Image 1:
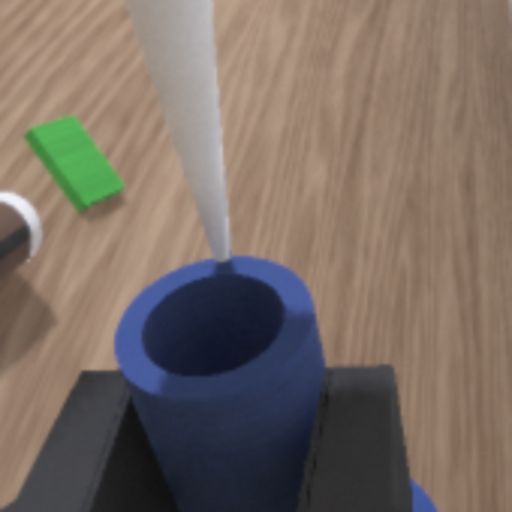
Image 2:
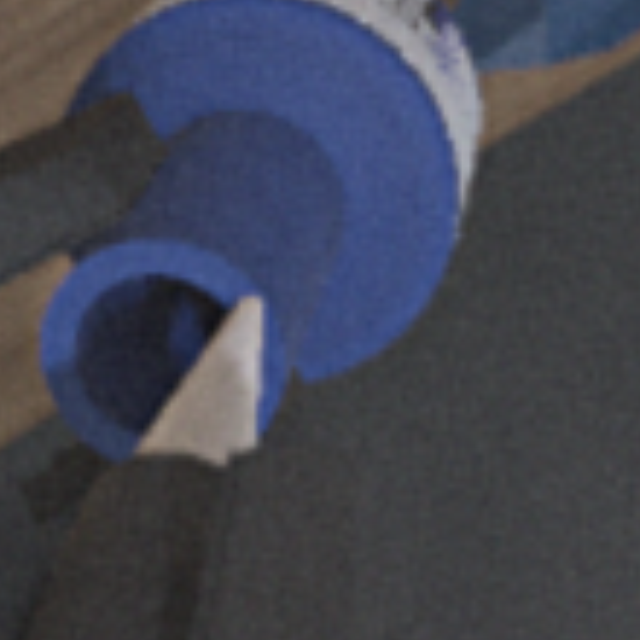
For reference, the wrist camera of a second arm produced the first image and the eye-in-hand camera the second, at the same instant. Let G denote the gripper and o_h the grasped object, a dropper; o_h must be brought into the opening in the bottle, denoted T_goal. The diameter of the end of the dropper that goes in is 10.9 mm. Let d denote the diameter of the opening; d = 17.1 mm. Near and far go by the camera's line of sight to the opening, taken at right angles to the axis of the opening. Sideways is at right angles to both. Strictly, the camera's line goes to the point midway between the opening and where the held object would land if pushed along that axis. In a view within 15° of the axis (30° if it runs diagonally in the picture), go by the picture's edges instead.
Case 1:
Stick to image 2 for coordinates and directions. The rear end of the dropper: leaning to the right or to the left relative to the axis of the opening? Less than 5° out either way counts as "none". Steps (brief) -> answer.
Tip at (251, 307)
50 mm back along its center line: (163, 561)
If it were straight, that would be at (132, 561)
The difference has a component of 27.5 px to the right
At about 14.23 px/mm, that's 27.5 / 14.23 = 1.9 mm
Its rear end leans asin(1.9 / 50) = 2° that way, so its tip points to the left
Answer: none

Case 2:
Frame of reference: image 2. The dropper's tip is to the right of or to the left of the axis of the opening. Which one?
right

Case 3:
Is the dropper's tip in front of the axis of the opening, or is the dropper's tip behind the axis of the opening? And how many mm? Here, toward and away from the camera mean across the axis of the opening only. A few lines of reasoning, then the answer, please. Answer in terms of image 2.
Image 2: tip at (251, 307), opening at (160, 359)
Image 1: tip at (222, 256), opening at (212, 323)
Let g be the gap along the axis, d the offset away from image 2's camera, and s the offset to the right in image 2
s ≈ 5.3 mm
In image 2 it looks -8.2 mm out along the axis: 0.43 g + 0.9 d - 0.03 s = -8.2
In image 1 it looks 7.4 mm out along the axis: 0.75 g - 0.65 d + 0.12 s = 7.4
Solving: g = 0.9 mm, d = -9.4 mm
Answer: 9.4 mm in front
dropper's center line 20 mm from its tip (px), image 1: (192, 114)
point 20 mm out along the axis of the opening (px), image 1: (171, 183)
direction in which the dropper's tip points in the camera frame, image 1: [0.04, 0.70, 0.71]
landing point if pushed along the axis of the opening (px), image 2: (253, 303)
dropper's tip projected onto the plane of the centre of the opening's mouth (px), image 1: (224, 262)

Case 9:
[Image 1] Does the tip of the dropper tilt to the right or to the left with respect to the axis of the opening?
left

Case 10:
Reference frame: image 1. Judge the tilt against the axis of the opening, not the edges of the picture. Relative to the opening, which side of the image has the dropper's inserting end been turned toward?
Left
